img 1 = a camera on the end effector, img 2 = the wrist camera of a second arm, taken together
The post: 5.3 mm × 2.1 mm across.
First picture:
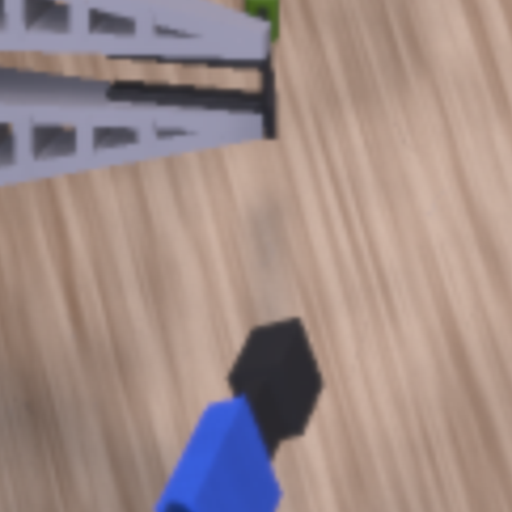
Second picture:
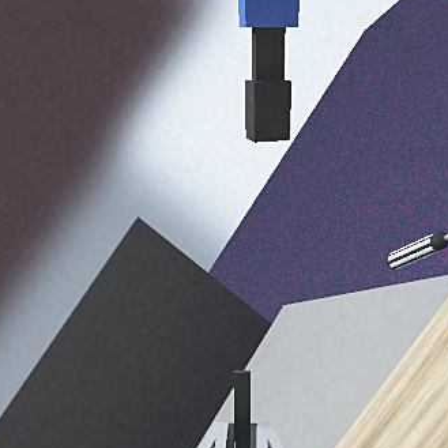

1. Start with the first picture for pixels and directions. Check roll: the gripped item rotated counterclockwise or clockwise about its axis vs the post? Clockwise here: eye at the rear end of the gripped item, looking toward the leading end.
Counterclockwise
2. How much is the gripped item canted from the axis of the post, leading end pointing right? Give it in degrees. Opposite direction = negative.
14
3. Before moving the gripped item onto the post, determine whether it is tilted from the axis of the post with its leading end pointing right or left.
Right
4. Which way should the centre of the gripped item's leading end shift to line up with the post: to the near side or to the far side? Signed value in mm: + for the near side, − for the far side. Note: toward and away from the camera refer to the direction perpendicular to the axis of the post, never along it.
7.7
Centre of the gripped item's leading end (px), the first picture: [288, 356]
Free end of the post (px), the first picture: [270, 123]
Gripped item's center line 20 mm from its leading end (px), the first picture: [254, 429]
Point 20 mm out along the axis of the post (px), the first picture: [274, 170]
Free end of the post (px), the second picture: [242, 371]
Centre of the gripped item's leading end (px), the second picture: [267, 139]
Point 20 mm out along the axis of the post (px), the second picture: [241, 307]
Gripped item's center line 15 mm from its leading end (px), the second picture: [268, 75]
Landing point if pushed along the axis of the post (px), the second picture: [266, 370]
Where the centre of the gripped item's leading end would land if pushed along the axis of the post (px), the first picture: [272, 169]
